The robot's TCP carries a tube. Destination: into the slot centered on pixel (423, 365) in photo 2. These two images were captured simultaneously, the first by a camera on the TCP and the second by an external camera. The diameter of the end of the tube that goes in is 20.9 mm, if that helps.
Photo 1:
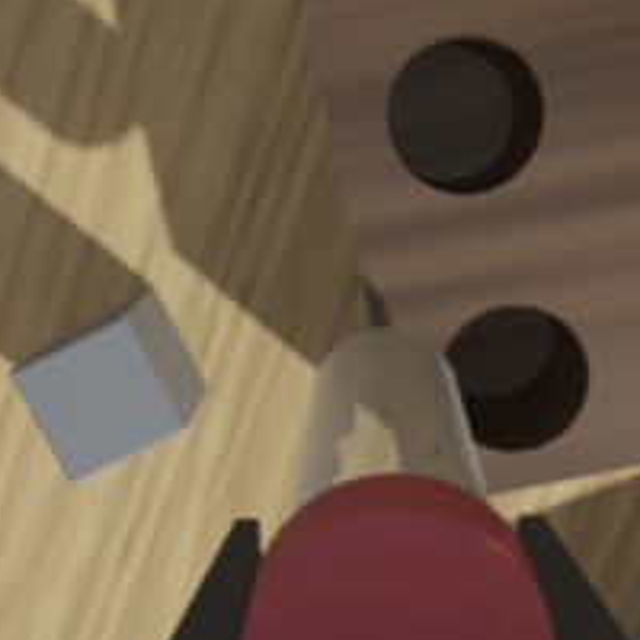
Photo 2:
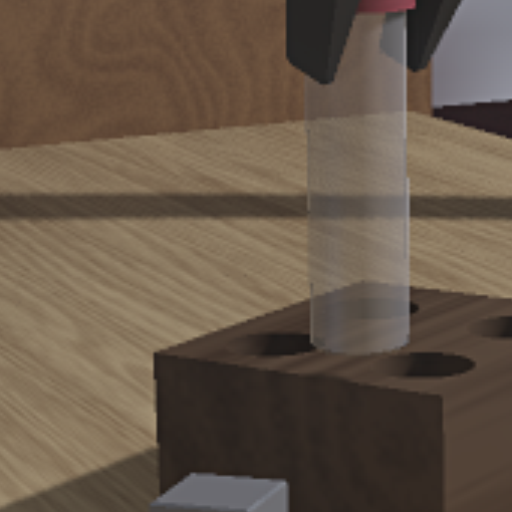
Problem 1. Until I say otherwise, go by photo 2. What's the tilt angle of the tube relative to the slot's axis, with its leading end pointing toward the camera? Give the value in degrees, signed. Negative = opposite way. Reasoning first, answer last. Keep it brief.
If it were straight, the tube would be seen about 76° from end-on
It's seen about 75° from end-on
Its back end leans 76 - 75 = 1° toward the camera, so its leading end points away from the camera
Answer: -1
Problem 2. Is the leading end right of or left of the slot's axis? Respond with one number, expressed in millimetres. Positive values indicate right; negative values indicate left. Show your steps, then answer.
Leading end at (359, 344), slot at (423, 365)
Gap along the axis ≈ 8.5 mm
Pushed straight in, it lands at (360, 383)
Its miss has a component of 62.9 px left
Scale that way ≈ 4.62 px/mm
Offset = 62.9 / 4.62 = 13.6 mm
Answer: -13.6
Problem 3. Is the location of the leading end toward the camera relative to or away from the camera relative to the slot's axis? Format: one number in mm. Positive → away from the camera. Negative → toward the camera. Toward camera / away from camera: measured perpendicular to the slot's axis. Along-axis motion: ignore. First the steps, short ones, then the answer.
Photo 2: leading end at (359, 344), slot at (423, 365)
Photo 1: leading end at (384, 397), slot at (514, 379)
Let g be the gap along the axis, d the offset away from photo 2's camera, and s the offset to the right in photo 2
s ≈ -13.6 mm
In photo 2 it looks 4.5 mm out along the axis: 0.97 g + 0.25 d = 4.5
In photo 1 it looks -17.4 mm across the axis (right is positive): 0.97 d + 0.25 s = -17.4
Solving: g = 8.4 mm, d = -14.4 mm
Answer: -14.4
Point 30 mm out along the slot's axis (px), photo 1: (544, 431)
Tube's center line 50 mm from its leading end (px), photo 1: (391, 520)
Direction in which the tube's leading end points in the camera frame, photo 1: [-0.01, -0.22, 0.97]
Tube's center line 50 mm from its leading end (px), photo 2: (356, 111)
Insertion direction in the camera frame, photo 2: [0.03, 0.96, 0.27]
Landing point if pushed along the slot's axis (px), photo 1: (383, 383)
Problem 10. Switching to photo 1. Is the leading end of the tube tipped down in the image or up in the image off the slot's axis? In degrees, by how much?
Up, 1 deg
